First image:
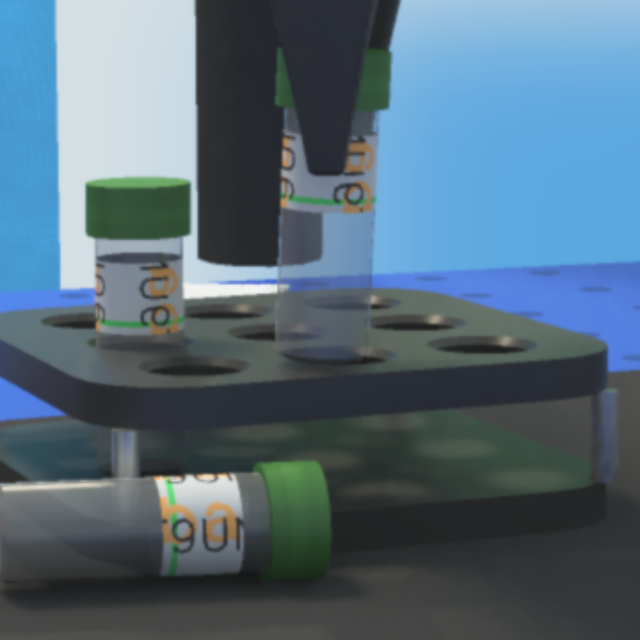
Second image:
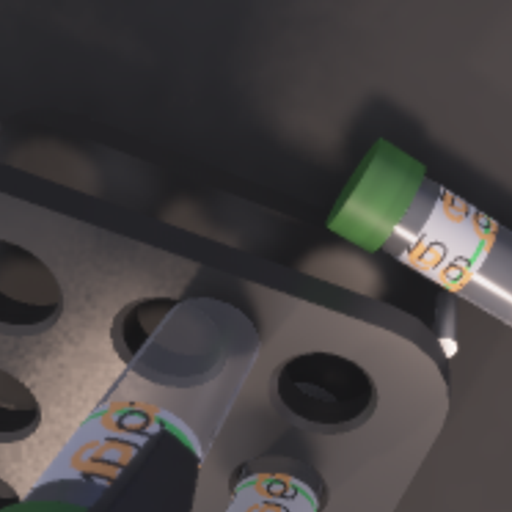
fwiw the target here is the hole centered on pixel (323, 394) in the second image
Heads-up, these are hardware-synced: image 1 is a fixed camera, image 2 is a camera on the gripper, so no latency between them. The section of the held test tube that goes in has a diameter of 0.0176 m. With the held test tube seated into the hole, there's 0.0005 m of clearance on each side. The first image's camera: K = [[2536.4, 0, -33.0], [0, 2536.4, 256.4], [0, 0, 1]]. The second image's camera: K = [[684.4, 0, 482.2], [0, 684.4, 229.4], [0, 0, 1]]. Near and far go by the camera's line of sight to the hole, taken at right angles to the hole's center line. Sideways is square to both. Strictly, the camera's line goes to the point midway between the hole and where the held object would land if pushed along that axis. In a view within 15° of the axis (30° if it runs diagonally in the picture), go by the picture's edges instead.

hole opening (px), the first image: (194, 366)
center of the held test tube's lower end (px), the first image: (321, 355)
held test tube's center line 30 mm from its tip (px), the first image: (328, 198)
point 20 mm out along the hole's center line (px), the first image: (193, 261)
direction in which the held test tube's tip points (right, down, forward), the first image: [-0.02, 0.99, 0.15]
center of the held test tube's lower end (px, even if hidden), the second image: (213, 335)
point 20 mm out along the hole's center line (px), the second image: (299, 475)
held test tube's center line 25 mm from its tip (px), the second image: (151, 432)
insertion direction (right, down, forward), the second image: [0.00, -0.48, 0.88]
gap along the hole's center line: 1.5 mm
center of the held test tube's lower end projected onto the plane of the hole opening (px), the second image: (216, 330)
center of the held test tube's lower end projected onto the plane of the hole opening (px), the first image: (321, 363)

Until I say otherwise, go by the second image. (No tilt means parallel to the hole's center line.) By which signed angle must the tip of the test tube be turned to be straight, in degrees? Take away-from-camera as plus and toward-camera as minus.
-1.8°

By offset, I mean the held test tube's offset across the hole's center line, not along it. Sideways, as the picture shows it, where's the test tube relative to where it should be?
Too far left

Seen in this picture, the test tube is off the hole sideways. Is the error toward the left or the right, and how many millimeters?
Toward the left, 23.0 mm

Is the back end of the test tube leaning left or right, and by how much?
Left, 2.2°

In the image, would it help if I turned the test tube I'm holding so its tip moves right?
No

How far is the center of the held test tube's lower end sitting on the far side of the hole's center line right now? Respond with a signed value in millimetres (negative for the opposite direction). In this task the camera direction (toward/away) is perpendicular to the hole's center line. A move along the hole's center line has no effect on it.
-6.6
